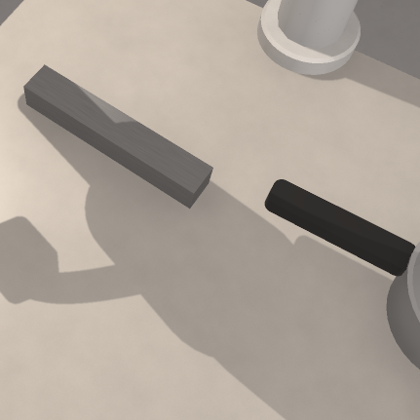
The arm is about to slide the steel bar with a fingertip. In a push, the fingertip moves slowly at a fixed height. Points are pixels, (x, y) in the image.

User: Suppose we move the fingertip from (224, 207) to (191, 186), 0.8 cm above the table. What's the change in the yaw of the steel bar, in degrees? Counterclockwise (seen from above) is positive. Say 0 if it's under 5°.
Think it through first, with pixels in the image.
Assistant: In the image, it goes mostly left.
The center of mass is at (114, 134).
The push's line passes through the center of mass.
Pushing left, through the center of mass, slides it with almost no turn.
Answer: 0
